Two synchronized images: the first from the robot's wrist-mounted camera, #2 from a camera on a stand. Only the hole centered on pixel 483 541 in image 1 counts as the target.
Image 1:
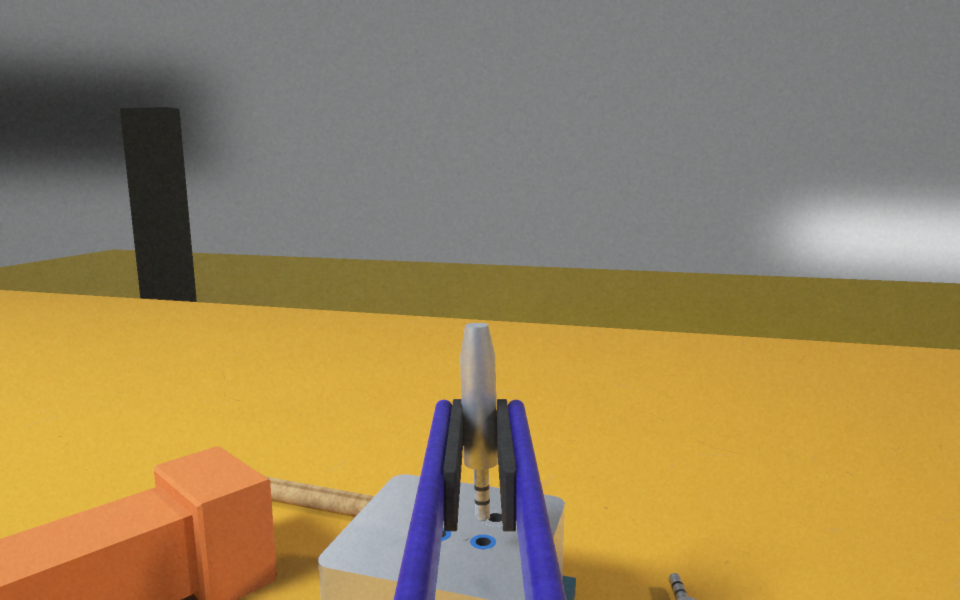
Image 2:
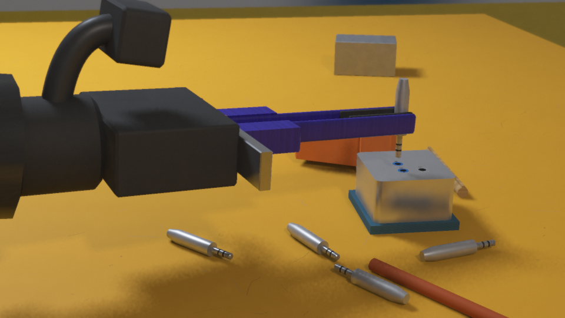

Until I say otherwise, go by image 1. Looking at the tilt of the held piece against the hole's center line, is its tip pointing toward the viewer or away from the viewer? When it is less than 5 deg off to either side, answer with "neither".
neither
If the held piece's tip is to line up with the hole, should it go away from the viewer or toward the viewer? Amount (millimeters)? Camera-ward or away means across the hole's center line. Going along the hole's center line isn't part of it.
Away, 4 mm
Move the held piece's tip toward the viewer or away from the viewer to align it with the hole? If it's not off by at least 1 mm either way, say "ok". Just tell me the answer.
Away
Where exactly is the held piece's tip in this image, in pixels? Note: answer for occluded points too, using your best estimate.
(482, 518)
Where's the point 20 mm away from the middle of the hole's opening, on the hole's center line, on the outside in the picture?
(483, 465)
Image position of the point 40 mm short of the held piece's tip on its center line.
(477, 352)
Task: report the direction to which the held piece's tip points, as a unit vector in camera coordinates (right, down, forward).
[0.03, 0.98, 0.17]
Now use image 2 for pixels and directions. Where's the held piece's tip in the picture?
(398, 157)
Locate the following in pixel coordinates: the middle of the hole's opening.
(403, 170)
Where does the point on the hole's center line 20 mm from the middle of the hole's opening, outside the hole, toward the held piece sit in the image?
(405, 137)
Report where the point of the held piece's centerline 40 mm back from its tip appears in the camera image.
(402, 89)
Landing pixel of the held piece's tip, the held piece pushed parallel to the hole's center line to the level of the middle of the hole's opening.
(397, 171)
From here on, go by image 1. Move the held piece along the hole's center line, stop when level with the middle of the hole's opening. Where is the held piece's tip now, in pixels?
(482, 551)
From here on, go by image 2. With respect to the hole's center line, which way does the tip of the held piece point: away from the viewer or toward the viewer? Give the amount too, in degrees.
Toward, 2 deg
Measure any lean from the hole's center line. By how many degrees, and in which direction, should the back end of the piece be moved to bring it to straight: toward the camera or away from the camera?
2°, toward the camera
